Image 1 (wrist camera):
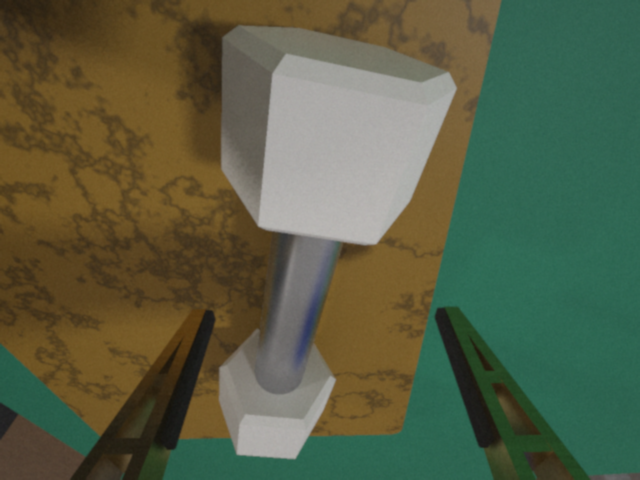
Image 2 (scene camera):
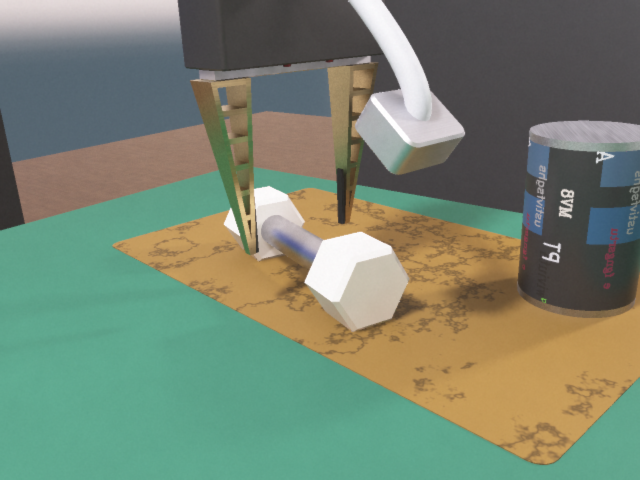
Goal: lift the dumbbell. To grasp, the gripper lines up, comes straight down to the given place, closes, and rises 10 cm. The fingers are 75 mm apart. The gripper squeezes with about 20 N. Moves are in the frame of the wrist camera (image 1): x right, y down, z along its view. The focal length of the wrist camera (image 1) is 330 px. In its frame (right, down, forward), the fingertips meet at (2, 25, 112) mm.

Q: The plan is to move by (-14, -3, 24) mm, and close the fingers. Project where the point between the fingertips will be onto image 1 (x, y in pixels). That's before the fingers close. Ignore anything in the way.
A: (288, 294)

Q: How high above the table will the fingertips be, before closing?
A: 19 mm

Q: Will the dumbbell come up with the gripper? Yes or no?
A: Yes

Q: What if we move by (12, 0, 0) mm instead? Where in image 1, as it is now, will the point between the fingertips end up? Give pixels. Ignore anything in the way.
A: (360, 312)

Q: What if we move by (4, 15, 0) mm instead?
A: (336, 355)
